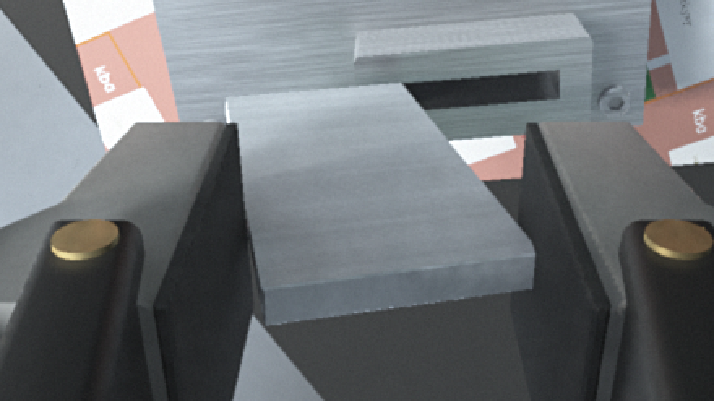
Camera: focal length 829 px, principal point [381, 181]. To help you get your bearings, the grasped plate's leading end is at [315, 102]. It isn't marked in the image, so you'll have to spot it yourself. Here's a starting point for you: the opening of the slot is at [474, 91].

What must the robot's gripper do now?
Swing the grasped plate's back end 13° left and 4° away from the camera, pivoting on its tip. Roll it 5° counterclockwise, as seen from its back end. Move the grasped plate 24.6 mm right and 3.5 mm away from the camera. Then push it straight in.
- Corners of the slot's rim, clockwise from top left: [388, 84], [559, 69], [559, 99], [390, 113]
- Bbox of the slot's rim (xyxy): [388, 69, 559, 113]
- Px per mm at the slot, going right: 6.2
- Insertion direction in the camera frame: [0.00, -0.48, 0.88]

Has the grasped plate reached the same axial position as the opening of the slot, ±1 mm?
No
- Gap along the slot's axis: 9.4 mm
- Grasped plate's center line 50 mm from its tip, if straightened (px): [279, 309]
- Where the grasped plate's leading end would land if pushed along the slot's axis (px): [319, 78]
